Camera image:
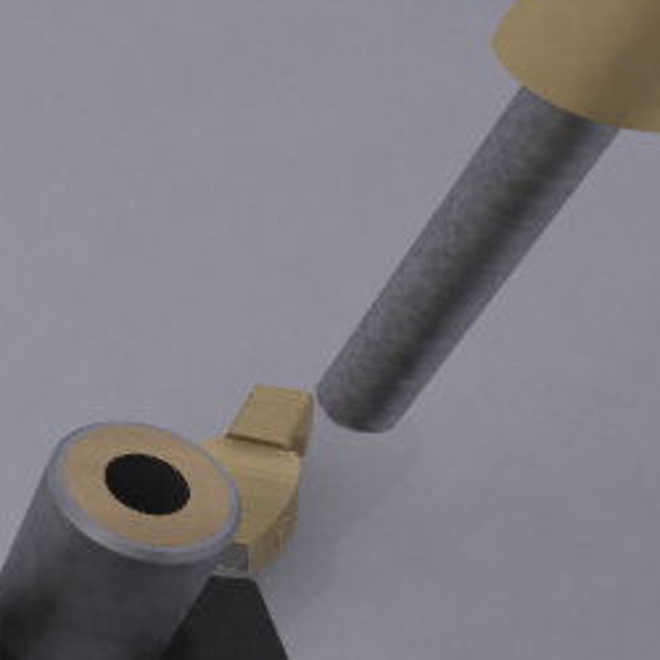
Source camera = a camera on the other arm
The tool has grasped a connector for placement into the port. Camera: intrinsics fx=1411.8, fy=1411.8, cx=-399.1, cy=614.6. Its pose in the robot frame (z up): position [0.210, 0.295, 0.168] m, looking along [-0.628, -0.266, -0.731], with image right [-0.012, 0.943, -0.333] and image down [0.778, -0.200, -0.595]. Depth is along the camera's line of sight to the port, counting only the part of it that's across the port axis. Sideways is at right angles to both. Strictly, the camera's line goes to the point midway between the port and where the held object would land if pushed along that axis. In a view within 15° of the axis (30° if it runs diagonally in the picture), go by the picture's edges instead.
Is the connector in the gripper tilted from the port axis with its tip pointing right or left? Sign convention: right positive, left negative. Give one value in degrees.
-3

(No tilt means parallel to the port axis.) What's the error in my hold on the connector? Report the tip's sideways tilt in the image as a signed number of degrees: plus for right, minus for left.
-3°

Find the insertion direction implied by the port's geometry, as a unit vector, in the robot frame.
[-0.02, -0.38, -0.92]

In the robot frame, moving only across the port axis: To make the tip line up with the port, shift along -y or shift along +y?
-y

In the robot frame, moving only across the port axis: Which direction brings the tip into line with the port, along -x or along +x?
-x

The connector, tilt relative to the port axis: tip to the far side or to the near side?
Near side

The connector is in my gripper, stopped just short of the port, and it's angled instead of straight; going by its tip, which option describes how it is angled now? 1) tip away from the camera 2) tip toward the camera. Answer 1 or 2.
2

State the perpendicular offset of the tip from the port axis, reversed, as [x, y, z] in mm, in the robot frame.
[-3.3, -5.6, 2.4]
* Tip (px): (350,412)
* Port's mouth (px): (146,484)
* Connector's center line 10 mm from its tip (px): (472,243)
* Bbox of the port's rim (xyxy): [103, 453, 189, 516]
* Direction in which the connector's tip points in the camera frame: [-0.11, 0.62, 0.78]

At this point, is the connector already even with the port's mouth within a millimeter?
No
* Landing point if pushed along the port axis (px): (271,534)
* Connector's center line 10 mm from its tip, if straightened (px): (459,243)
